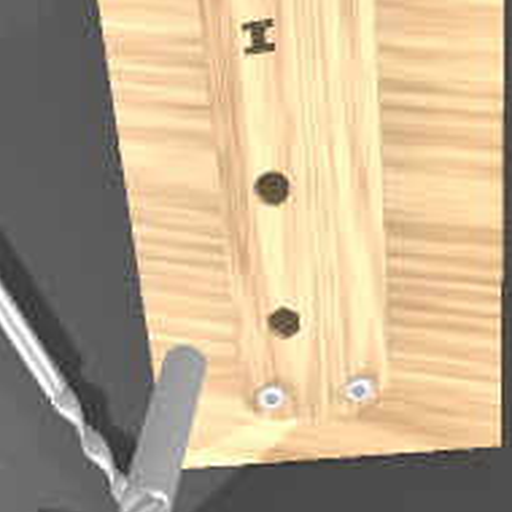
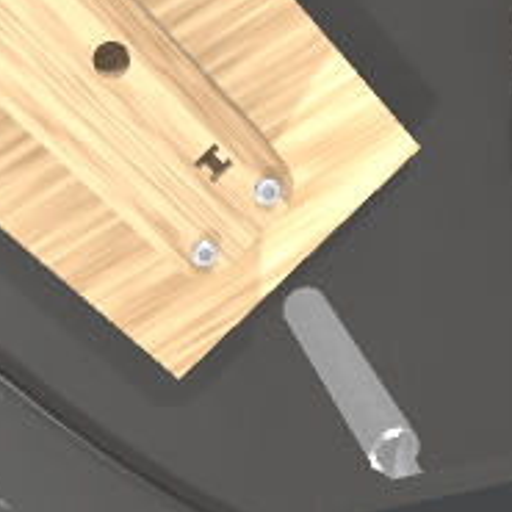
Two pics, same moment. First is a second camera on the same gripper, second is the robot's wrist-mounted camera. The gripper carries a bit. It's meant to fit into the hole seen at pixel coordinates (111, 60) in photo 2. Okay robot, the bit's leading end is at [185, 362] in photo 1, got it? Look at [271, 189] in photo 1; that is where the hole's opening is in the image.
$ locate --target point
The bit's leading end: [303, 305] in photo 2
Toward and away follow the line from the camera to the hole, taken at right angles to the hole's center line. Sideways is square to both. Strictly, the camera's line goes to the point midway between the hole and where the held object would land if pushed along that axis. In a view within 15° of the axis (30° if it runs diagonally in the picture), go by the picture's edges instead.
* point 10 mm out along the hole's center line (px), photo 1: [267, 209]
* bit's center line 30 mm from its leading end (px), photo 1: [149, 490]
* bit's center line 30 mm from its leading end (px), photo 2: [383, 432]
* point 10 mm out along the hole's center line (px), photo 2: [121, 78]
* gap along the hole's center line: 87.0 mm
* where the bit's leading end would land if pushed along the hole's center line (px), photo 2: [164, 85]
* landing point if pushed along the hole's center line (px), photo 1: [246, 139]

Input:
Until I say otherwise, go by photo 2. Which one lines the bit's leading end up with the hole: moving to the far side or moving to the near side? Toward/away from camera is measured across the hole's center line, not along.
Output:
near side

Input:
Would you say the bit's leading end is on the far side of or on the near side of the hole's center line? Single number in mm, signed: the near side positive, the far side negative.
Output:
-8.0
